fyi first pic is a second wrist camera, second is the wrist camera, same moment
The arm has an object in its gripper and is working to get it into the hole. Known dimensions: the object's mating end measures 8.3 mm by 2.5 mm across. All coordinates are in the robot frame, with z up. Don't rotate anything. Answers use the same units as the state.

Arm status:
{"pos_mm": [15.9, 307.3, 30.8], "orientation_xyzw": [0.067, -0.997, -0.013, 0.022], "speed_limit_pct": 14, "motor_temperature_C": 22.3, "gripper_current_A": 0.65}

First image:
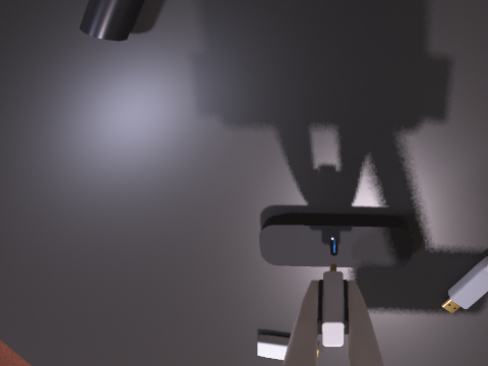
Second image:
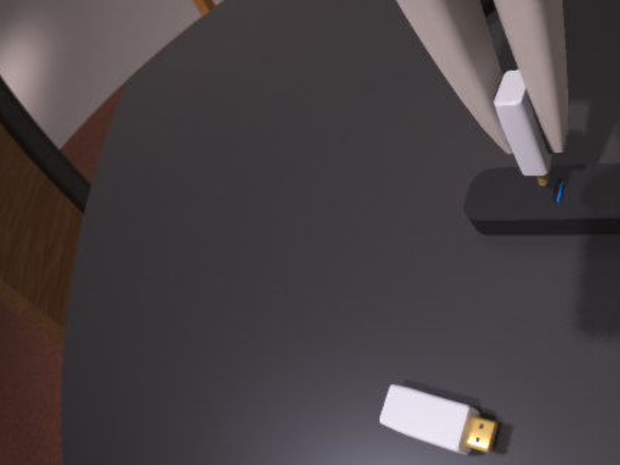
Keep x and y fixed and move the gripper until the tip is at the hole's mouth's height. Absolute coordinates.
[15.9, 307.3, 18.7]
